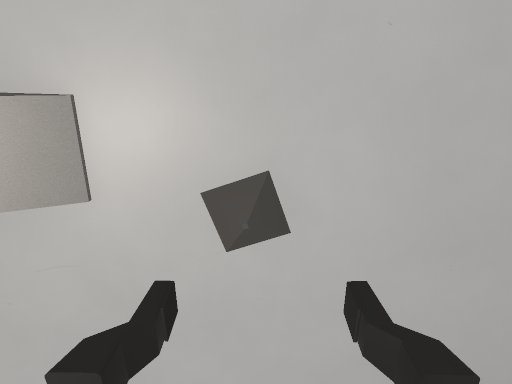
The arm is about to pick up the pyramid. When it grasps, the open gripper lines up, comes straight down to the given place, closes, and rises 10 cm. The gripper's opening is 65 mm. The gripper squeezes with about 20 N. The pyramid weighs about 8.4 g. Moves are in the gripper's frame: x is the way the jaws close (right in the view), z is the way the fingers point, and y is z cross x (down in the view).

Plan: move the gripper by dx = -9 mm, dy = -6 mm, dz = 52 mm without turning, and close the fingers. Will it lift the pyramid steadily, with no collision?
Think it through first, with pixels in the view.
Open fingertips: [182, 222] and [305, 222]
Their height above the table: 13 mm
Way in: clear.
The fingers overlap it by 3 mm from their tips.
They meet a corner or a slope.
That's too steep for friction to hold.
Answer: No.

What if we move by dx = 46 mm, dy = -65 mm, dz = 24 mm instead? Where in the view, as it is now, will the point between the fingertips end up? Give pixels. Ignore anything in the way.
[382, 116]

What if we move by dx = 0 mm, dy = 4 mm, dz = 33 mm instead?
[260, 257]

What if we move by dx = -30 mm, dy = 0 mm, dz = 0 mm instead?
[181, 296]

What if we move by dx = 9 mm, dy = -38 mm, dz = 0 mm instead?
[285, 205]
